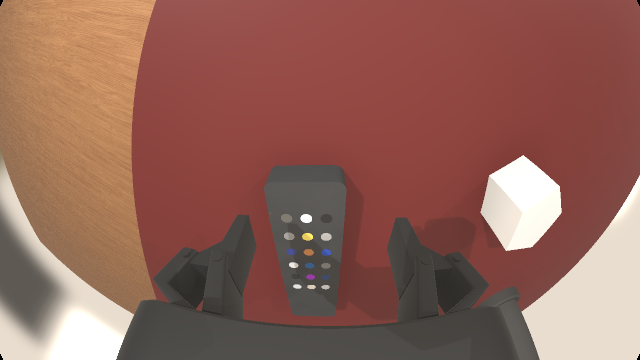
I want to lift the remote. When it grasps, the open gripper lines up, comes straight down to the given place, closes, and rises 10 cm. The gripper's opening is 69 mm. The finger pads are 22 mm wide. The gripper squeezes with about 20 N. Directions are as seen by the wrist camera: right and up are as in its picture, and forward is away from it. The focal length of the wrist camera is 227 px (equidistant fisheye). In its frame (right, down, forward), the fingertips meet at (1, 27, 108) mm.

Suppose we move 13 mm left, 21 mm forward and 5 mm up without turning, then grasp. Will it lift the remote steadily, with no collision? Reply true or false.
false

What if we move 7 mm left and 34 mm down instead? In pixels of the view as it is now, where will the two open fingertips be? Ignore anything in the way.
(244, 290) and (373, 294)

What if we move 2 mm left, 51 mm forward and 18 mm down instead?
(271, 239) and (366, 241)

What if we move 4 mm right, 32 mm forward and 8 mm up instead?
(273, 209) and (382, 210)

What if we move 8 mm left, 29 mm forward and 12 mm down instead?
(255, 239) and (364, 242)

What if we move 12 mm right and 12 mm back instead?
(272, 238) and (423, 238)

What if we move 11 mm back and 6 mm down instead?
(247, 248) and (397, 251)

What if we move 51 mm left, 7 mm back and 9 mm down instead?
(166, 243) and (286, 257)
